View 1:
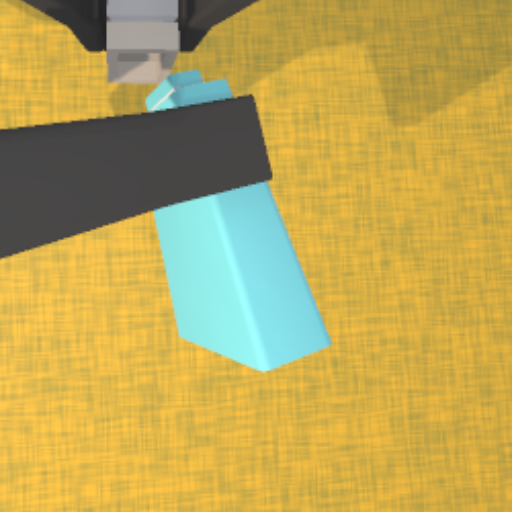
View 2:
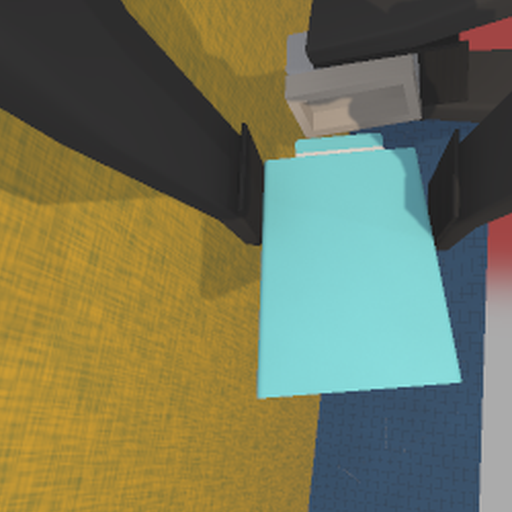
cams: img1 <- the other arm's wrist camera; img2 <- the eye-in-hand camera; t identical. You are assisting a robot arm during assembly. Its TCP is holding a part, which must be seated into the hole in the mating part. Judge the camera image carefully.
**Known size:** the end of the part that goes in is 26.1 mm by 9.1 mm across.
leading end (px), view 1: (170, 84)
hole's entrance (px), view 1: (139, 68)
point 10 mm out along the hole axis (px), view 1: (139, 101)
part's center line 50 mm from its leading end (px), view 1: (217, 248)
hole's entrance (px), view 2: (355, 108)
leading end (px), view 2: (338, 141)
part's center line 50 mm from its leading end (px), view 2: (352, 303)
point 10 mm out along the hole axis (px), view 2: (355, 138)
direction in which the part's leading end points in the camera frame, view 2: [-0.08, -0.99, 0.07]
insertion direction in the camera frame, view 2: [0.00, -0.95, 0.32]
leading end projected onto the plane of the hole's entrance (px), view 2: (338, 133)
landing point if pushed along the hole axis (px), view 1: (169, 75)

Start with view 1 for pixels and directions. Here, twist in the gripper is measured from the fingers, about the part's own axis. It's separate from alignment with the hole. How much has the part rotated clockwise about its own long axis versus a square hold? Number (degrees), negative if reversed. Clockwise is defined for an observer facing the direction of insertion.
-2

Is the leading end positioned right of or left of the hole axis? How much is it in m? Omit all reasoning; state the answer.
right, 0.009 m

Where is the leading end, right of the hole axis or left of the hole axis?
right

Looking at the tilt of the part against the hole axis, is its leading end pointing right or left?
left

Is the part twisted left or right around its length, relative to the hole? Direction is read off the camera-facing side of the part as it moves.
right

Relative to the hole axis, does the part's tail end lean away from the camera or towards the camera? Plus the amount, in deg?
away, 1°

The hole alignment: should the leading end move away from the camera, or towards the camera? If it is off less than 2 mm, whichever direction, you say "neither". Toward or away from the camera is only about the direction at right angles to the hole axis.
towards

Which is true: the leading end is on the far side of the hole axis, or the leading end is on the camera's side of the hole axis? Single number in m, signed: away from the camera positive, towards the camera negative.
0.008
